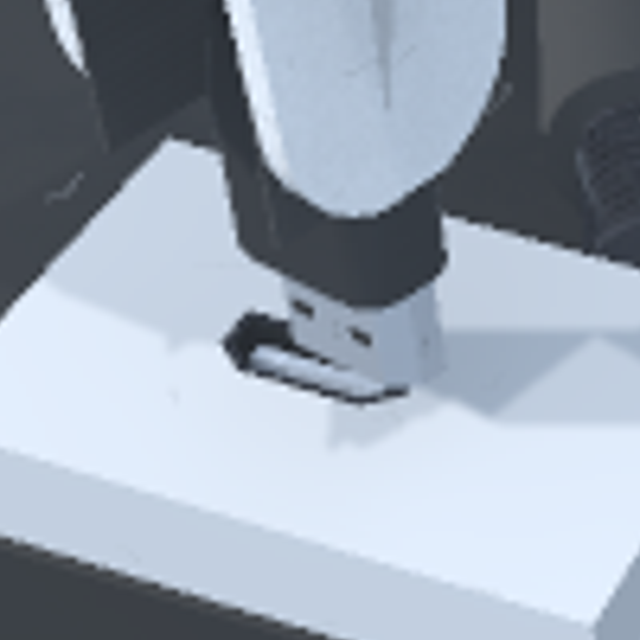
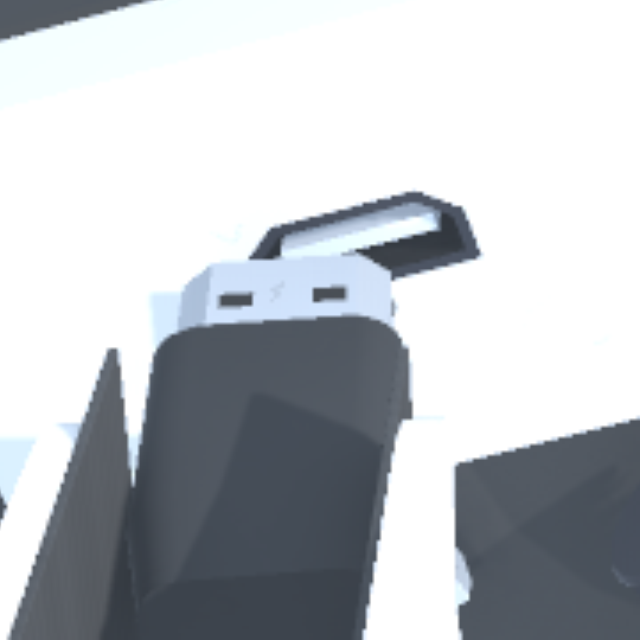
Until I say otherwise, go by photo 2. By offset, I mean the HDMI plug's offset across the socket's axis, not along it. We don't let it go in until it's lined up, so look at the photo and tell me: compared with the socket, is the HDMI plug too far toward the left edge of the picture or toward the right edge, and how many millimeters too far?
Toward the left edge, 4.2 mm
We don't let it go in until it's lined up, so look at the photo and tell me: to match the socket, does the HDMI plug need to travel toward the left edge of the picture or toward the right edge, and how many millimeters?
Toward the right edge, 4.2 mm
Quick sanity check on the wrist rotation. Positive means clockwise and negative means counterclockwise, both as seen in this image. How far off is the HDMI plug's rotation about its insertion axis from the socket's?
16.3°
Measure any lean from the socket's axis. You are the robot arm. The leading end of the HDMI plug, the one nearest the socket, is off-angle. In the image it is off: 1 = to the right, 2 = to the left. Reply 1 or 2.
2
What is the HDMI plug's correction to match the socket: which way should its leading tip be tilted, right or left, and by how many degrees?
Right, 5.9 degrees
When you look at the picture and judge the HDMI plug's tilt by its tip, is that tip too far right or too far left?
The tip is too far left.
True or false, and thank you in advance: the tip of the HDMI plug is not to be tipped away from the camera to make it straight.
False
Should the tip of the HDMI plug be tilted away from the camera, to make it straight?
Yes
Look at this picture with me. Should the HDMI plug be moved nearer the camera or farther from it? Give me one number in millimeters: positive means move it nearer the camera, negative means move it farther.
+1.7 mm
